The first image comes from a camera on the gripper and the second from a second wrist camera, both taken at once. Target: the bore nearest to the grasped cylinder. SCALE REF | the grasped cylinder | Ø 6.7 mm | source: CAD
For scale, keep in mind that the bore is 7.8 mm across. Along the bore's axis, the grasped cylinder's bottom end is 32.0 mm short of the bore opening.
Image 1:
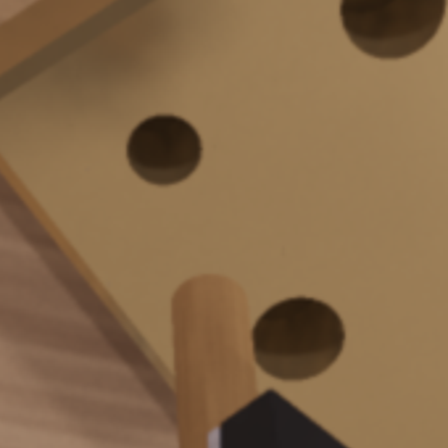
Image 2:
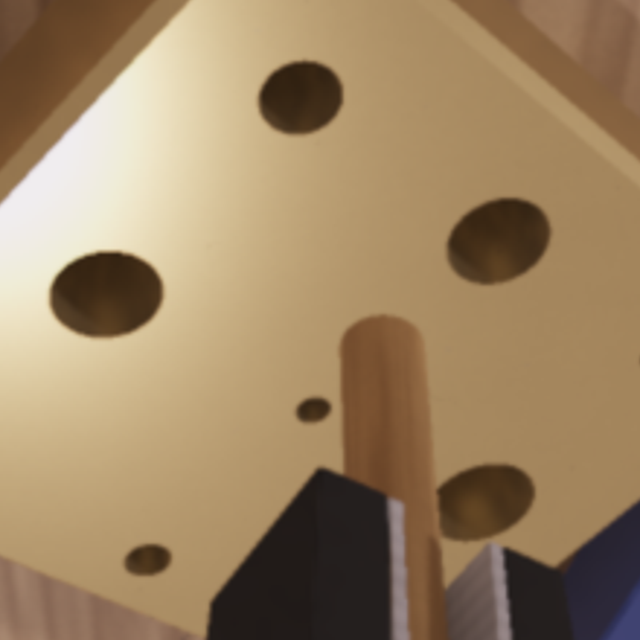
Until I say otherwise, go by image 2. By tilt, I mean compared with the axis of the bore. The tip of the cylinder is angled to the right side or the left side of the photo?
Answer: It is angled to the right side.

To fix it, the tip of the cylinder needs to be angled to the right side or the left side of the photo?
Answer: It needs to be angled to the left side.

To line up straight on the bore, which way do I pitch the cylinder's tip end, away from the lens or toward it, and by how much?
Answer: Toward the lens, 4°

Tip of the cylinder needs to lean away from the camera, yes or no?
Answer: No

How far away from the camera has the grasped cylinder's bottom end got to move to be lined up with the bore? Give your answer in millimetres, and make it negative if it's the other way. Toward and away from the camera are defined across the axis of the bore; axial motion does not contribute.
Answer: -0.6
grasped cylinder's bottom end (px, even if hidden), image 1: x=209, y=299
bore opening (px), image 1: x=164, y=150
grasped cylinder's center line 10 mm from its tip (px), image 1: x=215, y=375
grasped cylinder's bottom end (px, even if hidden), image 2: x=381, y=341
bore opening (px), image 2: x=301, y=98
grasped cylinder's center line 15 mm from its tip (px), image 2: x=389, y=477
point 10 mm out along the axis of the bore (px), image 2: x=324, y=166
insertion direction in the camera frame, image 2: [-0.28, -0.75, 0.60]
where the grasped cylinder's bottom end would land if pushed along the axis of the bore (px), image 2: x=300, y=104
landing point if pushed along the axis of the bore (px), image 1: x=170, y=152

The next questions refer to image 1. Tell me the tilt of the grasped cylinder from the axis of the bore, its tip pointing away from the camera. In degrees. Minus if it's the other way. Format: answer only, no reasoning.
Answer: -9
